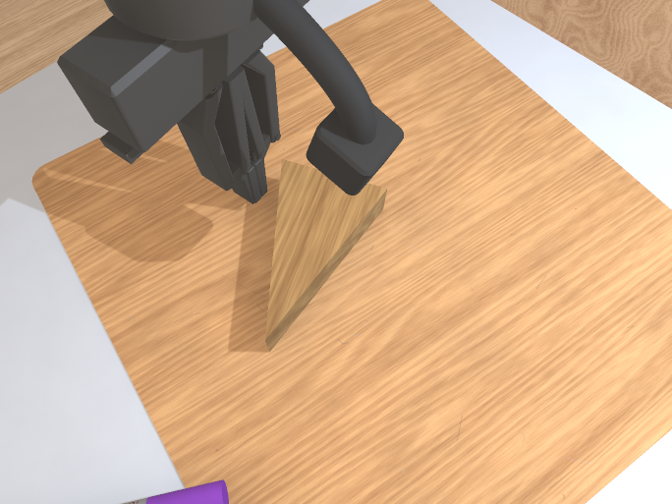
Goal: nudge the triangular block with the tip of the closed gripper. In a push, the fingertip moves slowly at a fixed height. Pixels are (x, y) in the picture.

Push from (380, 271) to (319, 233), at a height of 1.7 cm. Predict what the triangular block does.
It slides along with almost no turn.
